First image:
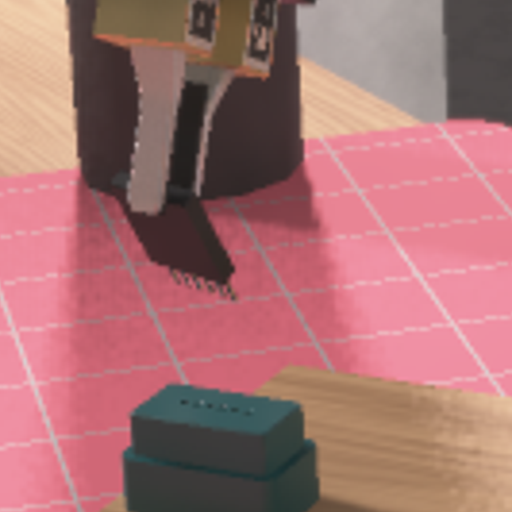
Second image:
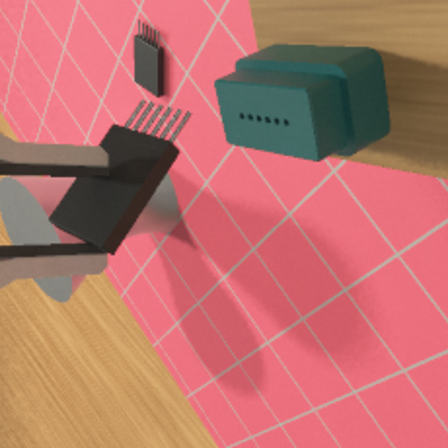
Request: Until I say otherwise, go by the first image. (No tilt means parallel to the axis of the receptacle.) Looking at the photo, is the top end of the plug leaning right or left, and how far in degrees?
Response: Left, 16°

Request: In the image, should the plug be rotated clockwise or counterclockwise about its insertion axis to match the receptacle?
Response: counterclockwise

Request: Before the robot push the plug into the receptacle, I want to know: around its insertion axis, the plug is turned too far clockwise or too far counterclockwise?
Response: Too far clockwise

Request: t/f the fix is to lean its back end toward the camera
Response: false

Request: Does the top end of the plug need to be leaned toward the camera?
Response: No

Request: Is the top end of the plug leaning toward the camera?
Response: Yes

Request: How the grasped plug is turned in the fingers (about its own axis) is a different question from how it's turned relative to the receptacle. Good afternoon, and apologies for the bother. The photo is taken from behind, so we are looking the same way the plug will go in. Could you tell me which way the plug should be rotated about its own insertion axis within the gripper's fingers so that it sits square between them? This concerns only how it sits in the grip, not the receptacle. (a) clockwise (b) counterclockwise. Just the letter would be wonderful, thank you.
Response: b

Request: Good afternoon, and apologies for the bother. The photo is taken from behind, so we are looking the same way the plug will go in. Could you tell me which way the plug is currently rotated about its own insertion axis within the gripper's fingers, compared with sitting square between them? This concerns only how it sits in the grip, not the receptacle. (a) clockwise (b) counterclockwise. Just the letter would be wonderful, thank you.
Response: a

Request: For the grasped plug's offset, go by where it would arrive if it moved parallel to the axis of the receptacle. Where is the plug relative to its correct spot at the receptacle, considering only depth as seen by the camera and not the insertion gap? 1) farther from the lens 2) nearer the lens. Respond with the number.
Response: 1
